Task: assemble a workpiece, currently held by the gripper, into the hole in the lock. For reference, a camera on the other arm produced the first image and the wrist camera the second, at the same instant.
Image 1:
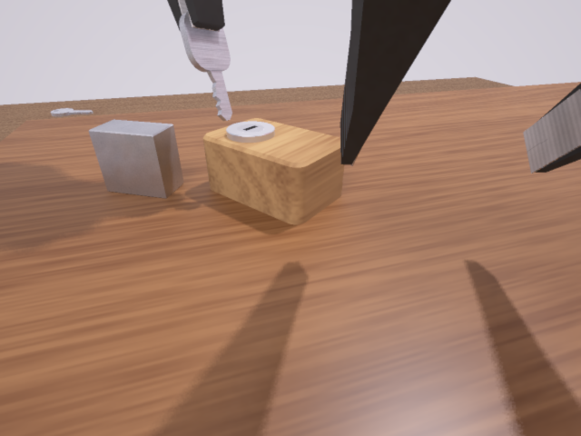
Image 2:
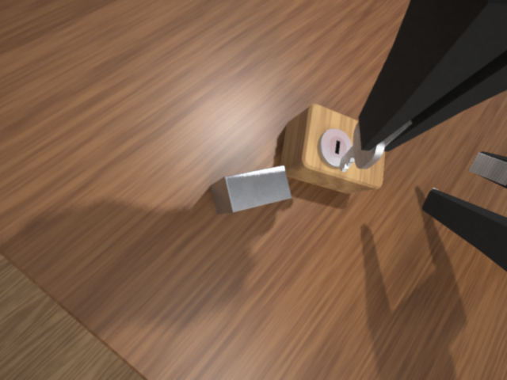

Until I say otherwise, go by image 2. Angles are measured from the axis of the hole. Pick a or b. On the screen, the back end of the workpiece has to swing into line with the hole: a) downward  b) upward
a
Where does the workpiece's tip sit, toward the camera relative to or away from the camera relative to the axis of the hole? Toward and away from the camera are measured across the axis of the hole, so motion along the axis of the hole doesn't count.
toward
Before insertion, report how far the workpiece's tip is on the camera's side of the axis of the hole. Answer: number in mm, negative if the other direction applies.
8.8
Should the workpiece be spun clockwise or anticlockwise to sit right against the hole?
clockwise
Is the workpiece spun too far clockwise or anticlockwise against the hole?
anticlockwise
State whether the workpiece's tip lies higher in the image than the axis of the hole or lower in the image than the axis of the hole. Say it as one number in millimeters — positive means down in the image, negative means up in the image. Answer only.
12.8
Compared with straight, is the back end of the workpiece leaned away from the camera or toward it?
Toward the camera
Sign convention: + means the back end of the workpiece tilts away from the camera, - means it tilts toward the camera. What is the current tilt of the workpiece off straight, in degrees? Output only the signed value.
-15
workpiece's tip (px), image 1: (226, 120)
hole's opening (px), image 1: (250, 128)
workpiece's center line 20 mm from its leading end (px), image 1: (215, 77)
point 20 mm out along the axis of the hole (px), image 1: (248, 88)
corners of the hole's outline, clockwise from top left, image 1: (242, 129), (254, 125), (258, 126), (246, 130)
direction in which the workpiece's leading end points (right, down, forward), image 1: [0.21, 0.95, 0.24]
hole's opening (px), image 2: (337, 147)
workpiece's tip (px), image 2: (341, 167)
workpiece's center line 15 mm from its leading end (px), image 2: (351, 157)
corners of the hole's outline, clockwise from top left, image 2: (336, 140), (340, 141), (338, 154), (334, 153)
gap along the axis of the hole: 7.3 mm
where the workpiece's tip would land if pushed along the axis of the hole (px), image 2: (333, 169)
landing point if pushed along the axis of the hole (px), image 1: (227, 135)
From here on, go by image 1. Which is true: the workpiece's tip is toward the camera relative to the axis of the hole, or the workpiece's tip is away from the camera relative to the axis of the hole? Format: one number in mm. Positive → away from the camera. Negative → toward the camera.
-10.0
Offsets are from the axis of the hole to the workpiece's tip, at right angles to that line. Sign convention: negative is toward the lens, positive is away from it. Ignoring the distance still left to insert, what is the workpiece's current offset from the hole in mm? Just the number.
-10.0
